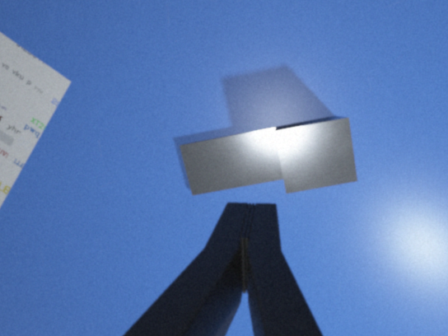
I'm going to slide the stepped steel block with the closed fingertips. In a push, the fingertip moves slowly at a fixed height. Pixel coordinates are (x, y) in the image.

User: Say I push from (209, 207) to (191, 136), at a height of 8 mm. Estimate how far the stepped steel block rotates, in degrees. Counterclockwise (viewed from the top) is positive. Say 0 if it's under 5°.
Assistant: -32
